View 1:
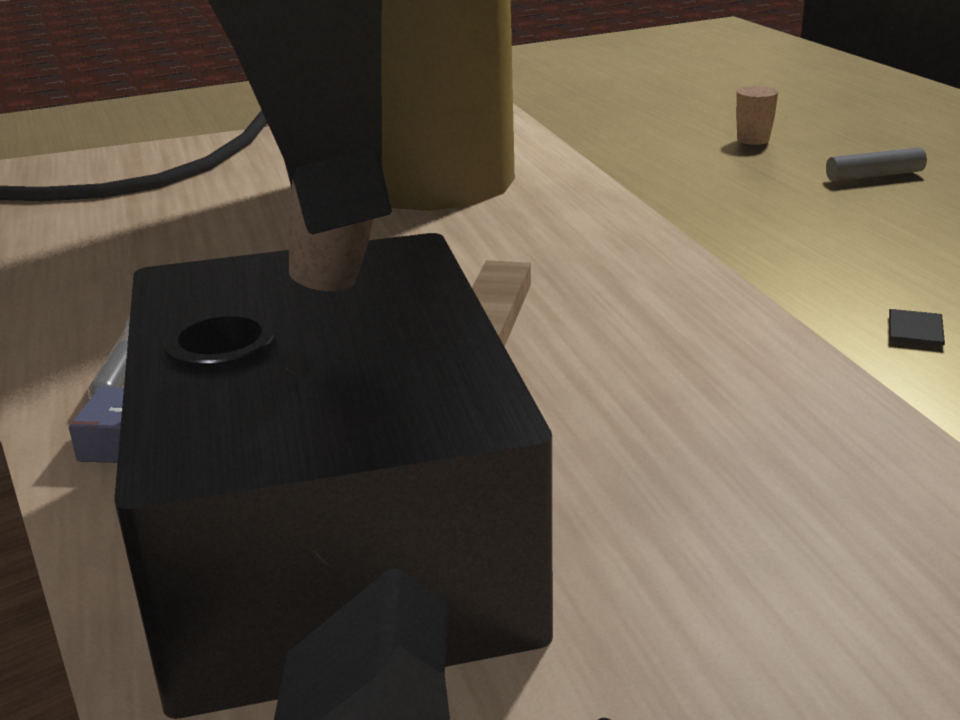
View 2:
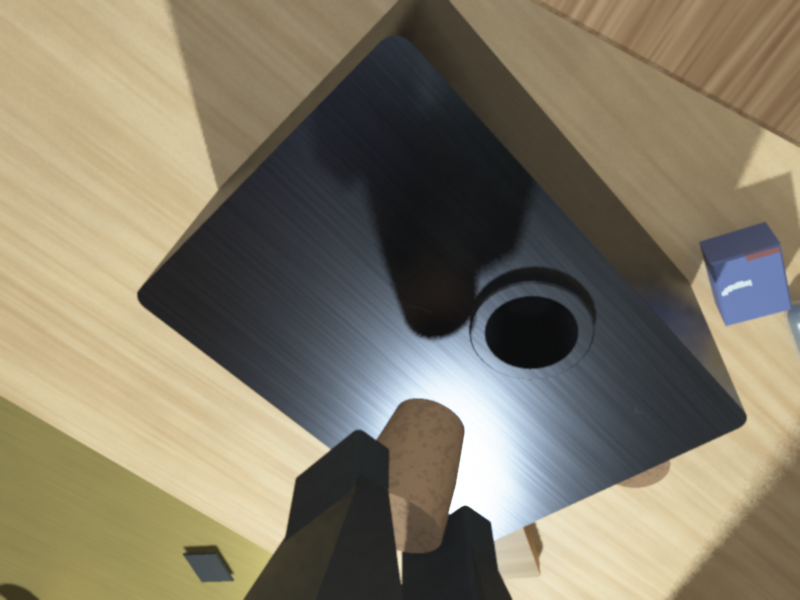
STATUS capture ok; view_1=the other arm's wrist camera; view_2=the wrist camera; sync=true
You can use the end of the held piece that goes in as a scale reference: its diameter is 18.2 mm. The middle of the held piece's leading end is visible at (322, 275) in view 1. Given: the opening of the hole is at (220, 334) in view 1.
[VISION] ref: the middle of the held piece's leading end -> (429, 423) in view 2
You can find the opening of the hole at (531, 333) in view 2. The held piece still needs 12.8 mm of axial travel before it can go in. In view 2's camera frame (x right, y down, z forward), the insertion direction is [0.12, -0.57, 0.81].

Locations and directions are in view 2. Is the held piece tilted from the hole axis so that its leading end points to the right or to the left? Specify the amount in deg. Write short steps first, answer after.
Leading end at (429, 423)
20 mm back along its center line: (398, 505)
If it were straight, that would be at (420, 502)
The difference has a component of 23.3 px to the left
At about 5.41 px/mm, that's 23.3 / 5.41 = 4.3 mm
Its rear end leans asin(4.3 / 20) = 12° that way, so its leading end points to the right
Final answer: 12° right
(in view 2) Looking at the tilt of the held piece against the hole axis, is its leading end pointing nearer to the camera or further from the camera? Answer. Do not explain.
Nearer
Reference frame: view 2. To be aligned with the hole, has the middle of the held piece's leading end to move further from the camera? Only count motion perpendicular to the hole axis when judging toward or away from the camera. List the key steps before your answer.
View 2: leading end at (429, 423), hole at (531, 333)
View 1: leading end at (322, 275), hole at (220, 334)
Let g be the gap along the axis, d the offset away from view 2's camera, and s the offset to the right in view 2
s ≈ -20.1 mm
In view 2 it looks 17.3 mm out along the axis: 0.61 g + 0.79 d + 0.09 s = 17.3
In view 1 it looks 9.9 mm out along the axis: 0.9 g + 0.32 d + 0.31 s = 9.9
Solving: g = 12.9 mm, d = 14.3 mm
Final answer: No
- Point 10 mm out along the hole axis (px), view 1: (213, 295)
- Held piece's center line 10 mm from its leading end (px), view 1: (328, 235)
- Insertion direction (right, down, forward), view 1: [0.03, 0.88, 0.48]
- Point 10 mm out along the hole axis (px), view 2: (533, 365)
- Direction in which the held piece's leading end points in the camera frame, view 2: [0.33, -0.63, 0.70]
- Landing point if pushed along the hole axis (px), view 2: (434, 381)
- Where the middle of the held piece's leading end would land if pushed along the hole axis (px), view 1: (327, 325)
